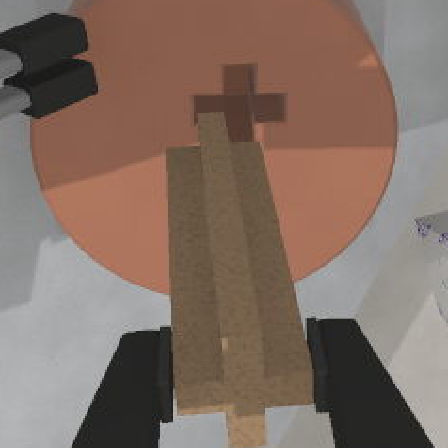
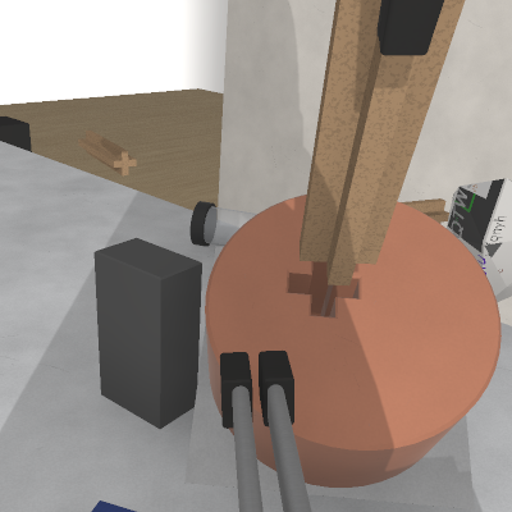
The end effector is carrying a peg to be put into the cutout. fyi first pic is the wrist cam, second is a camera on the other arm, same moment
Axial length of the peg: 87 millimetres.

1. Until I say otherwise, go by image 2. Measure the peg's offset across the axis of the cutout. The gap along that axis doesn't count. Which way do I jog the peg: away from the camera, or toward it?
away
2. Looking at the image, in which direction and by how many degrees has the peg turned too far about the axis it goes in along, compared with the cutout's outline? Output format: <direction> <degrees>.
counterclockwise 2
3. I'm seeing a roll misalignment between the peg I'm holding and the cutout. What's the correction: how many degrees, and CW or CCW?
2° CW
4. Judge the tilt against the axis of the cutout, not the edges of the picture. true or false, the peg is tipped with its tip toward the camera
true
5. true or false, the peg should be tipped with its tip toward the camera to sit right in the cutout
false
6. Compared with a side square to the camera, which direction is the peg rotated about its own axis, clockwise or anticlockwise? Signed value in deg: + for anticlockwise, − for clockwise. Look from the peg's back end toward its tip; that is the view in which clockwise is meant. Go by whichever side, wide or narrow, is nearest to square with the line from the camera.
13
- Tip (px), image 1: (213, 156)
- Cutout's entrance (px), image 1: (239, 109)
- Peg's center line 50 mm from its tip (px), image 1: (228, 269)
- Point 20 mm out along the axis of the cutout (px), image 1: (242, 142)
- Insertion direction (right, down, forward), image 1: [-0.04, -0.52, 0.86]
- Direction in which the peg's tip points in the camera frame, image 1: [-0.08, -0.50, 0.86]
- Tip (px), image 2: (337, 253)
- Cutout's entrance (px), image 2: (324, 284)
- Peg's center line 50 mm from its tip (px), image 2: (372, 106)
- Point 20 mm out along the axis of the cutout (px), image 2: (333, 248)
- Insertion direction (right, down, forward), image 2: [-0.02, 0.47, 0.88]
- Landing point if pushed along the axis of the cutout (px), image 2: (323, 302)
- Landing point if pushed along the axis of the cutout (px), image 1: (212, 110)
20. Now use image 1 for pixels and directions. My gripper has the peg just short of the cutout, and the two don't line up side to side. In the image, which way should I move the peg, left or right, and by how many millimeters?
Right, 6.7 mm
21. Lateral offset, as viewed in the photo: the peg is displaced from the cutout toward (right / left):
Left
